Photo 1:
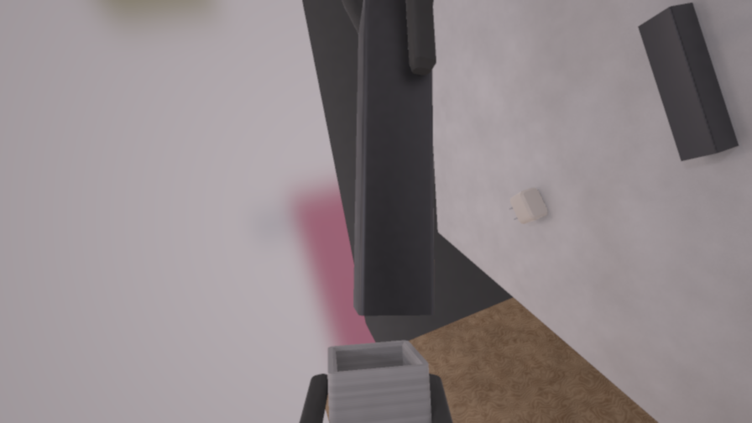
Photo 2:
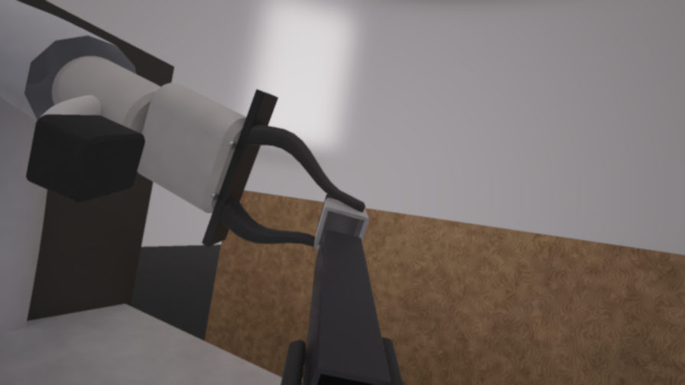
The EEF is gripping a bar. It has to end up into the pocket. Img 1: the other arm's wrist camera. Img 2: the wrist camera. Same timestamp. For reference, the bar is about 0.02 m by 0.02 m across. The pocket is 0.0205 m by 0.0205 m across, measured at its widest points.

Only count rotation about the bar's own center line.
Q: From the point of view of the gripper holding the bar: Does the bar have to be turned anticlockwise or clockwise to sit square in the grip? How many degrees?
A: Anticlockwise, 16.9°
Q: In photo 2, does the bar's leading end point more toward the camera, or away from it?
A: Away
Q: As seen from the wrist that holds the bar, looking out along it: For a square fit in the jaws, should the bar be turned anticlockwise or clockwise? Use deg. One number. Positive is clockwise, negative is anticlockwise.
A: -16.9
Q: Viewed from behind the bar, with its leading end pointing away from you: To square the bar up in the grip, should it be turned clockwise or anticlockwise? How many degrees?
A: Anticlockwise, 16.9°
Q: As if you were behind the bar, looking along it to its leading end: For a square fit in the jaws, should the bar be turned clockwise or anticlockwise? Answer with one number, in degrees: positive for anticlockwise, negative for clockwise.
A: 16.9
